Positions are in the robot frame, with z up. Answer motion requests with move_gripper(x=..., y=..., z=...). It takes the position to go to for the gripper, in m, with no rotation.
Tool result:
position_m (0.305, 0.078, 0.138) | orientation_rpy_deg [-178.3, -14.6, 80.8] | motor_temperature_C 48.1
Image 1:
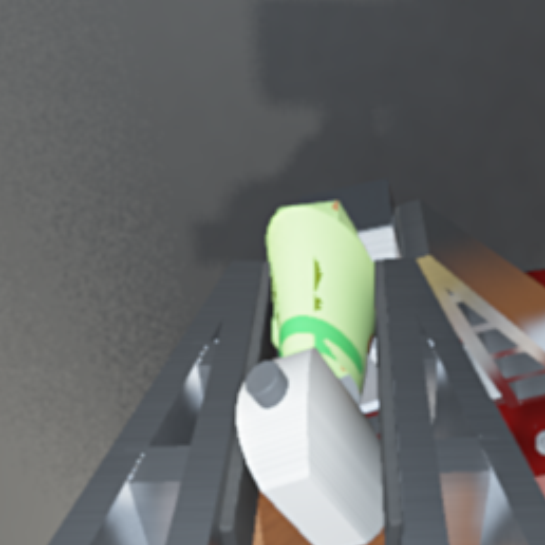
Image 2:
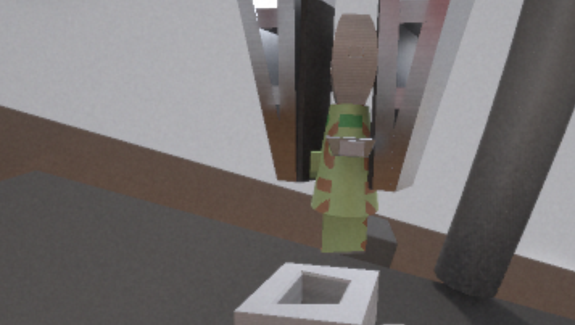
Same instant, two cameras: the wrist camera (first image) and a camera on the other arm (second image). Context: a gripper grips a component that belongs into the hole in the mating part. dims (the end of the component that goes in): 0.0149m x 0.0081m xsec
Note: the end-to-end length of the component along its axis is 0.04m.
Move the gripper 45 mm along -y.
move_gripper(x=0.305, y=0.033, z=0.138)
